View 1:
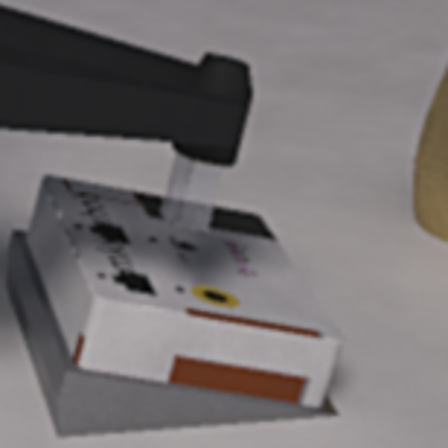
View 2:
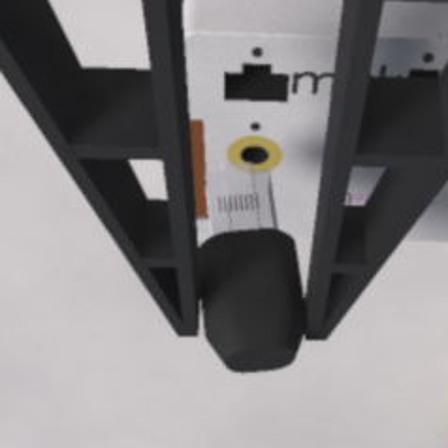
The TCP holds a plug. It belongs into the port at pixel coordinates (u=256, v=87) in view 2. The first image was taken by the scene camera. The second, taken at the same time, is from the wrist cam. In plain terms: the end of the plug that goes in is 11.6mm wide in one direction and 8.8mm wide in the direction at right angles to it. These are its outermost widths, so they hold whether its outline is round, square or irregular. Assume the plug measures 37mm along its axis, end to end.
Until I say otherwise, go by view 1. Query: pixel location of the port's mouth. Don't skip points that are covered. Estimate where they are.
(137,282)

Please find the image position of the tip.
(186,222)

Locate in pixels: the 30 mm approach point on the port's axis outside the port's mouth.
(172,159)

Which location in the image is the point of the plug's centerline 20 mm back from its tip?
(208,135)

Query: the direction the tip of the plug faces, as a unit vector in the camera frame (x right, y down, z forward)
[-0.22, 0.94, 0.27]

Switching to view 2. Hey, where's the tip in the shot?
(237,181)

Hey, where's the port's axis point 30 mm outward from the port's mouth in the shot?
(252,219)

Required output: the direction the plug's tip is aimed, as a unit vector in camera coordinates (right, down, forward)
[-0.11, -0.90, 0.42]

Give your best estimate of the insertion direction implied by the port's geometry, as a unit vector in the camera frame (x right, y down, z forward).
[0.02, -0.90, 0.43]

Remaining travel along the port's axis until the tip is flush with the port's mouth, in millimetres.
17 mm

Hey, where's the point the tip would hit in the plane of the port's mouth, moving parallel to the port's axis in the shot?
(240,110)

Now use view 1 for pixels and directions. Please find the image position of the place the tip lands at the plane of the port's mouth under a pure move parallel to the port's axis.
(165,292)

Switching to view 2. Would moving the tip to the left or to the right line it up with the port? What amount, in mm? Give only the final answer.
3 mm right

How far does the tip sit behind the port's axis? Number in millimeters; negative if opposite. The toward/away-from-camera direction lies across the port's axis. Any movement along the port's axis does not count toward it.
6

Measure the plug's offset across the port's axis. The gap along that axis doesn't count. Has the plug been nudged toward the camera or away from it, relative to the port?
Away from it

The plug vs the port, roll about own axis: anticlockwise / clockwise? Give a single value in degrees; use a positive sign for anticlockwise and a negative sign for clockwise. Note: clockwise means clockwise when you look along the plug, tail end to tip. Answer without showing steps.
0

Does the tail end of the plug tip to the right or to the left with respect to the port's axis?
Right

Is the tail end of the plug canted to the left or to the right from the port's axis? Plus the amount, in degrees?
8° right

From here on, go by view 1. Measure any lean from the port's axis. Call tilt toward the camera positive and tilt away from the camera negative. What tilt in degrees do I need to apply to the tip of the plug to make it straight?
-8°

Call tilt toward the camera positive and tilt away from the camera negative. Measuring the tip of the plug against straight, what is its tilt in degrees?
+8°

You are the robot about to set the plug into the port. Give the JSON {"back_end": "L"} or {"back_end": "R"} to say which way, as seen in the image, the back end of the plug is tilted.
{"back_end": "L"}
